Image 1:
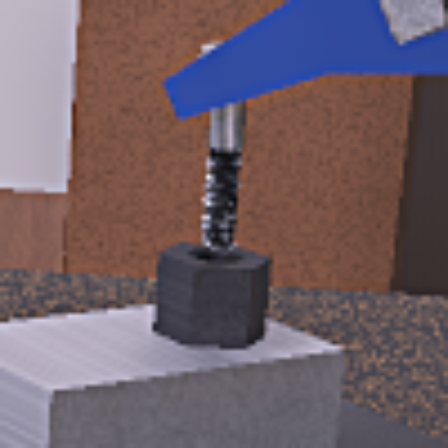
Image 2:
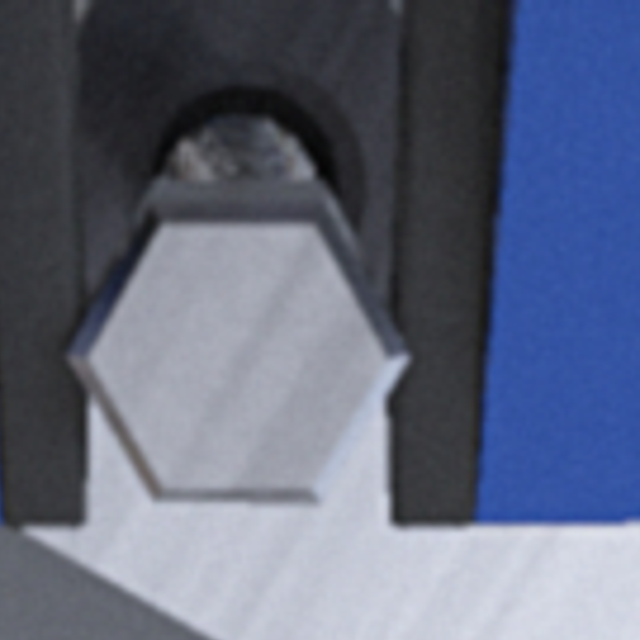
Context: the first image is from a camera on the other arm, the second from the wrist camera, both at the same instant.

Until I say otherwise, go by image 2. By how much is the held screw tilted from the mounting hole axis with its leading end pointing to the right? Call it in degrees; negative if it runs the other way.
0

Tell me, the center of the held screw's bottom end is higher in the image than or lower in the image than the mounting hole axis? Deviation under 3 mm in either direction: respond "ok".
ok

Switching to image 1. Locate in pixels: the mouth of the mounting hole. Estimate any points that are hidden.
[215, 255]

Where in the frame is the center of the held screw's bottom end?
[217, 245]

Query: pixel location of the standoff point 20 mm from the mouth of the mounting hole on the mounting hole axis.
[227, 112]

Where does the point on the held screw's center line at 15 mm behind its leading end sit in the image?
[226, 138]

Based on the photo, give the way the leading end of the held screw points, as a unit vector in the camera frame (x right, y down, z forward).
[-0.09, 0.94, 0.34]

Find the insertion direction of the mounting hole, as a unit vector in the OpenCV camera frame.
[-0.09, 0.94, 0.33]

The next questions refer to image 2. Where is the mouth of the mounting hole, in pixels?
[243, 188]

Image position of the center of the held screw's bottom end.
[238, 192]

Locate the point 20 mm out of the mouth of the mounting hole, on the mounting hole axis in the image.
[242, 299]

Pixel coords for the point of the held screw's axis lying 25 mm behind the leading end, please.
[238, 340]

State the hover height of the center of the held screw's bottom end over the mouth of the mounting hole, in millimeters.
1.4 mm

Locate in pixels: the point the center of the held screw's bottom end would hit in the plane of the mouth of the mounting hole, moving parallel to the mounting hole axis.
[238, 186]

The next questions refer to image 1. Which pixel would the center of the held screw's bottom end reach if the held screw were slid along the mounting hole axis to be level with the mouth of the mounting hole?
[216, 255]
